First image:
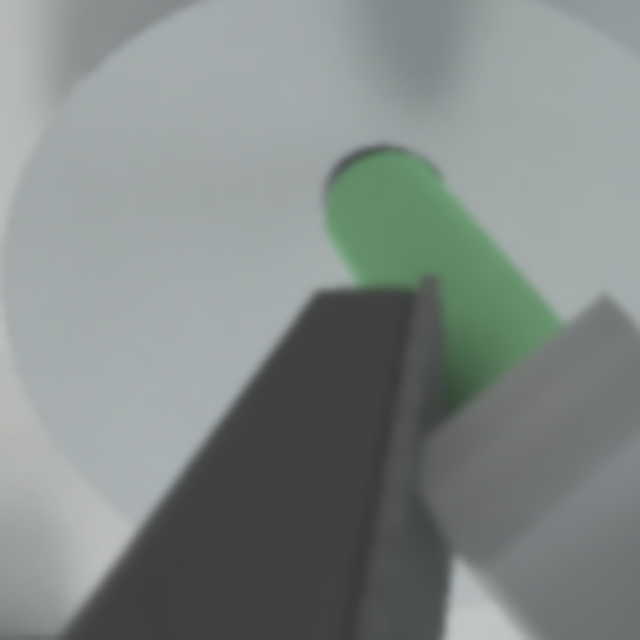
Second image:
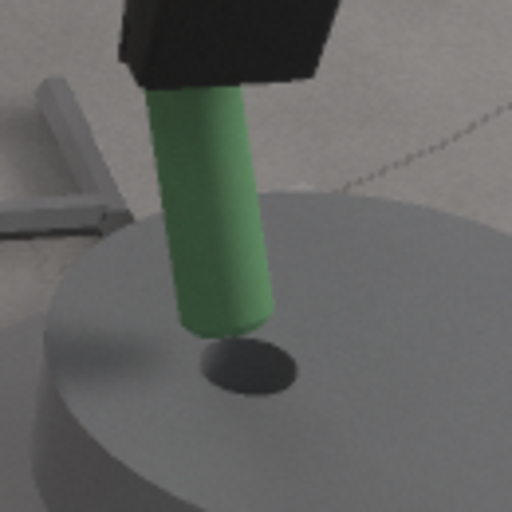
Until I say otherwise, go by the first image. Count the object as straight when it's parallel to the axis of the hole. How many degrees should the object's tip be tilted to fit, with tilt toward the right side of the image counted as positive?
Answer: 19.5°
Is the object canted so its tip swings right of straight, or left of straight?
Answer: Left
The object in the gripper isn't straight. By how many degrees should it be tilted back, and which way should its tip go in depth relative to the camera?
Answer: 15.6°, tip toward the camera
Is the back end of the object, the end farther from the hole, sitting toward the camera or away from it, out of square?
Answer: Toward the camera
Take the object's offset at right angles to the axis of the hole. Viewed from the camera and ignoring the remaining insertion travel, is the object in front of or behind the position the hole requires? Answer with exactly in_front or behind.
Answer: in_front
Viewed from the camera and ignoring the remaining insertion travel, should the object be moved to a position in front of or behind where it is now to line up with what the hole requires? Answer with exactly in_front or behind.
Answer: behind
